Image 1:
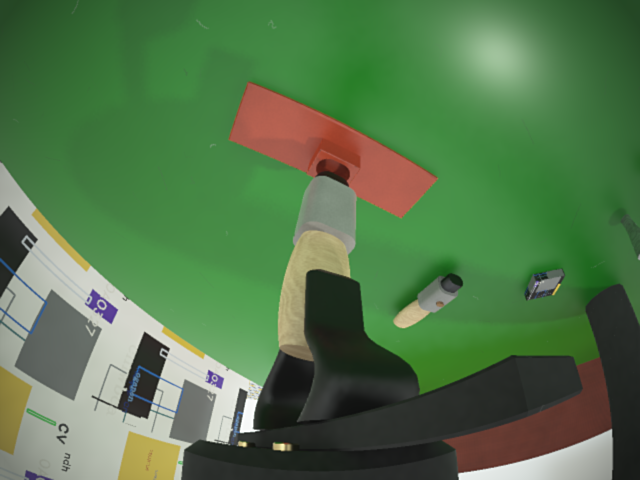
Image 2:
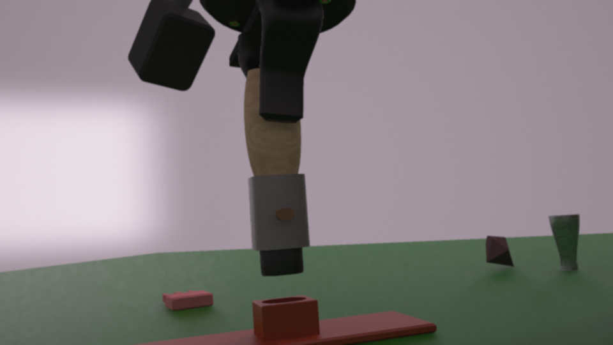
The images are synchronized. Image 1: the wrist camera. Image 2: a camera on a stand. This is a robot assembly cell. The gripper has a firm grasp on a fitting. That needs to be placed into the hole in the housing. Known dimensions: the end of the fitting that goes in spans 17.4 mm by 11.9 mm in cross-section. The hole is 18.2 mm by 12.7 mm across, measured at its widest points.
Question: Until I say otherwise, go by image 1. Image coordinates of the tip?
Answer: (331, 183)
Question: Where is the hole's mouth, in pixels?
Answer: (333, 171)
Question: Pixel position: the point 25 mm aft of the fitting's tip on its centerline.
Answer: (327, 217)
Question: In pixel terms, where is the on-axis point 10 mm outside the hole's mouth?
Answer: (331, 182)
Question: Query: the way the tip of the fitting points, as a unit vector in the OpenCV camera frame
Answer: [0.11, -0.72, 0.68]
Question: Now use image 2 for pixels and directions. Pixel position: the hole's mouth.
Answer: (284, 300)
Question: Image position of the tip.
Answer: (282, 274)
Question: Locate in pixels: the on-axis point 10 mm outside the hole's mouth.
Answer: (282, 274)
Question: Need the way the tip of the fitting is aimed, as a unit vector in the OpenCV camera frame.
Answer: [0.07, 0.99, -0.09]
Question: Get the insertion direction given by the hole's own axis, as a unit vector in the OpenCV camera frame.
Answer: [0.07, 0.99, -0.09]
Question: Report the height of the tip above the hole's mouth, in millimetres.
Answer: 10.4
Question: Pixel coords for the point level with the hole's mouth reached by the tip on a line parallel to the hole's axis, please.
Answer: (284, 300)
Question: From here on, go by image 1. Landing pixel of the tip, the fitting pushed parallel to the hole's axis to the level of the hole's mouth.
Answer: (333, 171)
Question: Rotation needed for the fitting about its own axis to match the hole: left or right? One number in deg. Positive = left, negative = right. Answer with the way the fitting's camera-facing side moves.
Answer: +0.7
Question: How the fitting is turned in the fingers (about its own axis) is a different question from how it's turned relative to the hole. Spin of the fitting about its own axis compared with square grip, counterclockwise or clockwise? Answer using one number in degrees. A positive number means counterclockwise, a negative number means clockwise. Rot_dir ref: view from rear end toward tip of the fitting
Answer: -0.8
